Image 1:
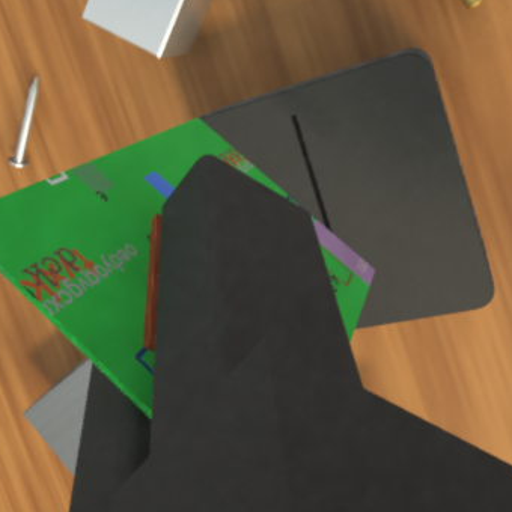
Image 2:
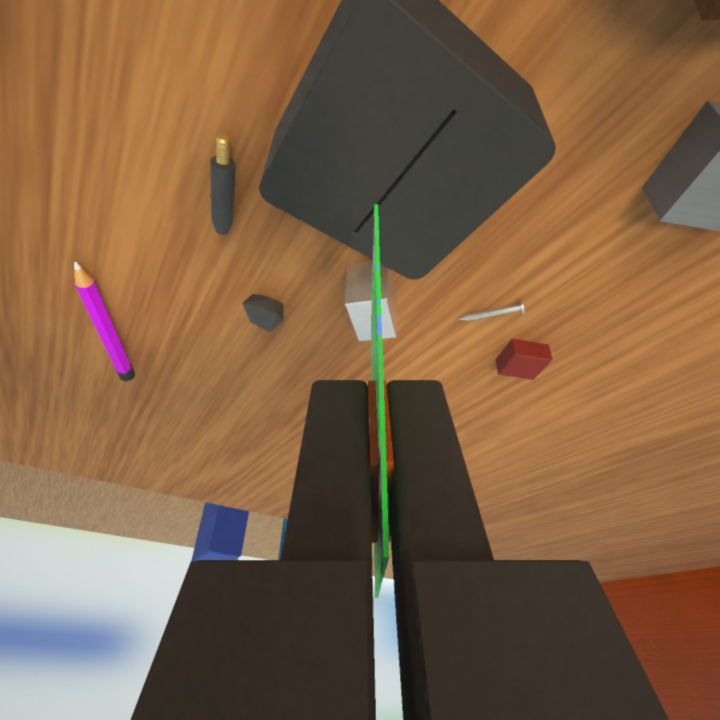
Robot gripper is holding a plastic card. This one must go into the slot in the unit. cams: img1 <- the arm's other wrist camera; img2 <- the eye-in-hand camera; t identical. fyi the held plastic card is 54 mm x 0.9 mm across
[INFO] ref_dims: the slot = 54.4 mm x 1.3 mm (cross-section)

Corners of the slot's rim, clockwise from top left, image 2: [451, 112], [454, 115], [357, 232], [354, 230]
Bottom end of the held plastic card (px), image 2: [373, 277]
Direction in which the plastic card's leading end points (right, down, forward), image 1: [0.38, -0.21, 0.90]
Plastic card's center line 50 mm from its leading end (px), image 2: [376, 423]
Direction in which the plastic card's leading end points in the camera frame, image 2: [0.00, -0.83, 0.55]
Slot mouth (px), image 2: [398, 179]
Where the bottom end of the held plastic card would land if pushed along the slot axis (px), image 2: [375, 206]
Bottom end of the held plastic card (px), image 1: [283, 192]
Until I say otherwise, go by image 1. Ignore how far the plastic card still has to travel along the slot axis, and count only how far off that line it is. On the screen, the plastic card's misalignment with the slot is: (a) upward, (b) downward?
(a) upward
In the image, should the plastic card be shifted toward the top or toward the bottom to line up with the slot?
Toward the bottom
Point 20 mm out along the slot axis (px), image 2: [399, 217]
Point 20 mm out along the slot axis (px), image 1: [309, 226]
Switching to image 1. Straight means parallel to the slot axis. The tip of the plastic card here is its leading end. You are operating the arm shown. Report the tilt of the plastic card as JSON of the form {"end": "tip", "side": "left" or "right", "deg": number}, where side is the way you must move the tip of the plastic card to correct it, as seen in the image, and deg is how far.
{"end": "tip", "side": "left", "deg": 3}
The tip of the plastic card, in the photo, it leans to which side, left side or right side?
right
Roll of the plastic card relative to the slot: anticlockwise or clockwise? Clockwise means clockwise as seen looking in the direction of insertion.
Anticlockwise
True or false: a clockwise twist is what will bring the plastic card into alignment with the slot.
True
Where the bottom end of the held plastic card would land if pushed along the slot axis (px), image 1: [308, 162]
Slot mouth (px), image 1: [321, 206]
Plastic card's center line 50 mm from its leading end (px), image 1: [209, 266]
